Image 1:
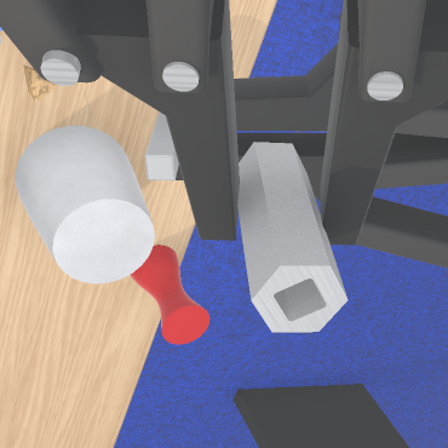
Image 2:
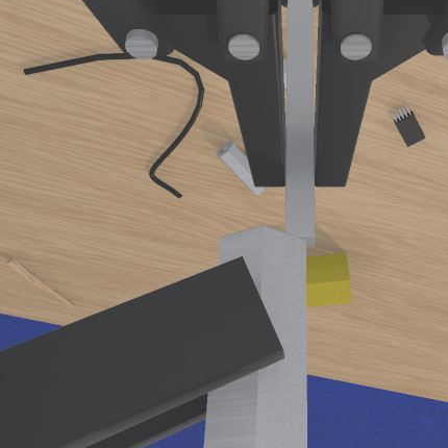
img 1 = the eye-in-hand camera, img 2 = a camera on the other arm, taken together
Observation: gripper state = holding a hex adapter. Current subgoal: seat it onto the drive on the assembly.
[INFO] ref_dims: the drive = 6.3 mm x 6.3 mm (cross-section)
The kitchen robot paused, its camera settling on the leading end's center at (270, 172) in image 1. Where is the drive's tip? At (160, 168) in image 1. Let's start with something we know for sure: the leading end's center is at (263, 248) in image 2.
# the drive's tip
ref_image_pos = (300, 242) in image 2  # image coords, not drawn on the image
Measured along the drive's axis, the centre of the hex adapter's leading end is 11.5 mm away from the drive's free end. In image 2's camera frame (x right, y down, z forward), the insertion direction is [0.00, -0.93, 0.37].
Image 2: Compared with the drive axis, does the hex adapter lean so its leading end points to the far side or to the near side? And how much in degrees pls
7° to the far side
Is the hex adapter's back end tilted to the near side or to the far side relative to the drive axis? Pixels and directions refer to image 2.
near side
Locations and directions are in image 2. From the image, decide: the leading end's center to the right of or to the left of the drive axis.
left
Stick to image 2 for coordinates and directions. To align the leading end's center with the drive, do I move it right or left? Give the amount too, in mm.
6.8 mm right
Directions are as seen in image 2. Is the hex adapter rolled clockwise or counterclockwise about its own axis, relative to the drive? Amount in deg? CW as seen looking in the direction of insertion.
26° counterclockwise
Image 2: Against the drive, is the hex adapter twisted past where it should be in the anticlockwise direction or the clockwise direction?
anticlockwise
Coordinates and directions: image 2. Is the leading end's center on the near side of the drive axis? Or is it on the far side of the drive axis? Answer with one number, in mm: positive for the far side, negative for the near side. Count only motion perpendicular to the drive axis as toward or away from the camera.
-24.4
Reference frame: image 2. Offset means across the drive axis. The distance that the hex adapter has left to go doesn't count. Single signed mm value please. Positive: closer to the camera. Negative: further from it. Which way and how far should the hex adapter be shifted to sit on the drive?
-24.4
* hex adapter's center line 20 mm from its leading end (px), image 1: (282, 224)
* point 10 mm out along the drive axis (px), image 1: (153, 191)
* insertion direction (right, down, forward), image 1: [-0.03, -0.64, 0.77]
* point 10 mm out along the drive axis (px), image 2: (300, 287)
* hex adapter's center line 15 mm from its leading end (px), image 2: (259, 335)
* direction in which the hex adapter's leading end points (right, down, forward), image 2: [0.00, -0.88, 0.47]
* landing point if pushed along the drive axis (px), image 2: (264, 186)
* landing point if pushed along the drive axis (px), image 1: (270, 147)
